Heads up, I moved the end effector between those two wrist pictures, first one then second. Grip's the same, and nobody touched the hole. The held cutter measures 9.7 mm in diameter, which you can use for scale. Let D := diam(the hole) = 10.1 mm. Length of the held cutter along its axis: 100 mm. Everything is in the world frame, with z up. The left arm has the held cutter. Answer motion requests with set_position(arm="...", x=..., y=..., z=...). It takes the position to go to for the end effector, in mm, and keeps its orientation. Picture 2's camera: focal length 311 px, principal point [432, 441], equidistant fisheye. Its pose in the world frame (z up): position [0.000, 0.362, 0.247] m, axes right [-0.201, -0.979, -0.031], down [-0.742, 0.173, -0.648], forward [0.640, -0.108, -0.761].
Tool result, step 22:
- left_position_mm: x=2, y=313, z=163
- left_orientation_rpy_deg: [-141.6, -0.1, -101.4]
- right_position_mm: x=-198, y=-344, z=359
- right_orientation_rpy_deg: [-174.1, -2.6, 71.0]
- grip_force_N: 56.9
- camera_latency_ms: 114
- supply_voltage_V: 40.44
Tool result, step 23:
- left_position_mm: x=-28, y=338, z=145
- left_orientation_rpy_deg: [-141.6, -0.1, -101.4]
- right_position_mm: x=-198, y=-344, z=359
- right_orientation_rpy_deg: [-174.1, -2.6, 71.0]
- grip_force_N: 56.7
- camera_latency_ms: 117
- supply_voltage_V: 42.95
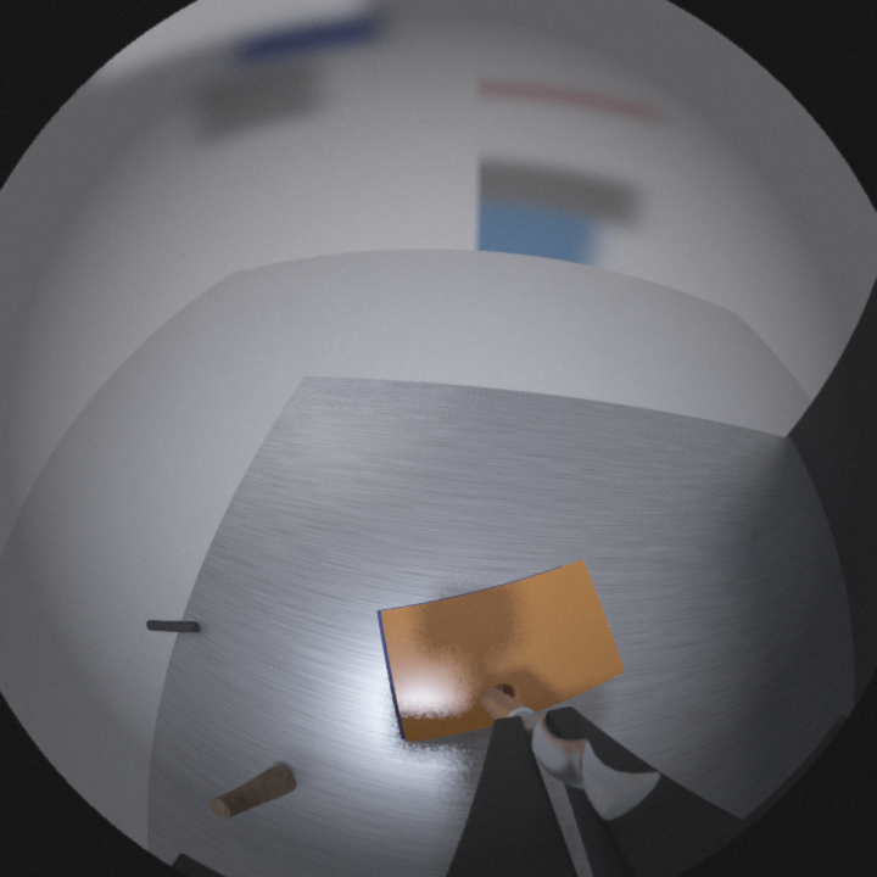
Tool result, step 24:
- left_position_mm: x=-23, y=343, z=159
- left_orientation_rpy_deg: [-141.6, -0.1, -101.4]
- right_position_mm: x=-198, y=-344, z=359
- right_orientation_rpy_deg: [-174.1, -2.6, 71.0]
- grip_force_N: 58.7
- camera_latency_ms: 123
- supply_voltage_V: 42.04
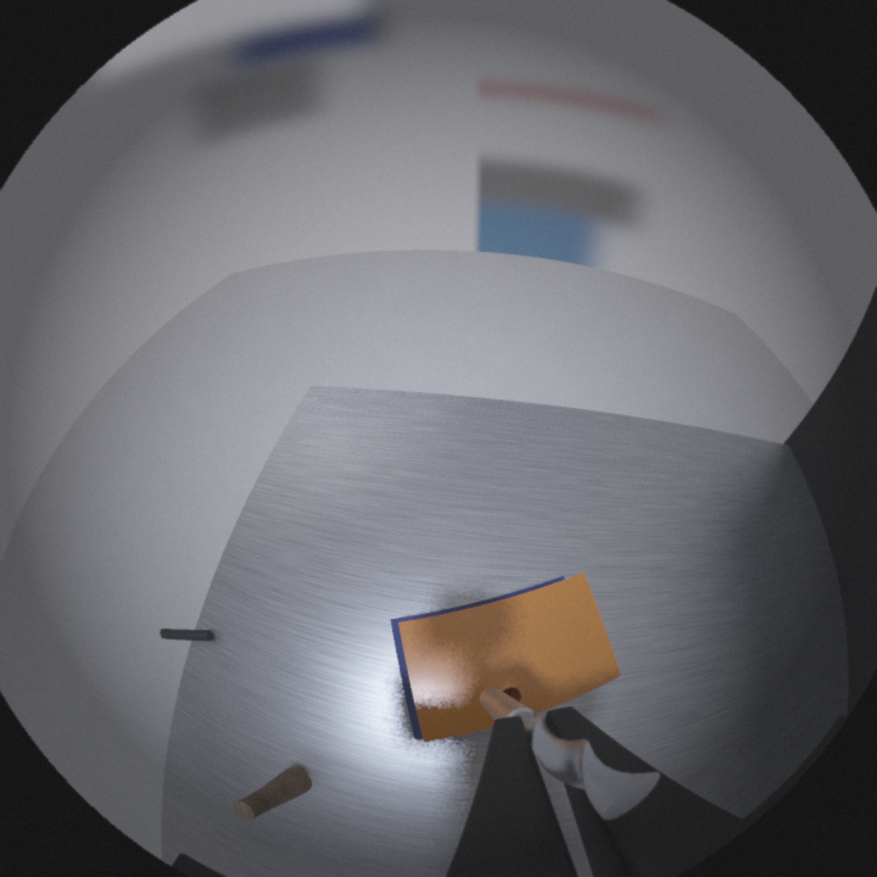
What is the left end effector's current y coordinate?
343 mm

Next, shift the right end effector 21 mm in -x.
set_position(arm="right", x=-219, y=-344, z=359)
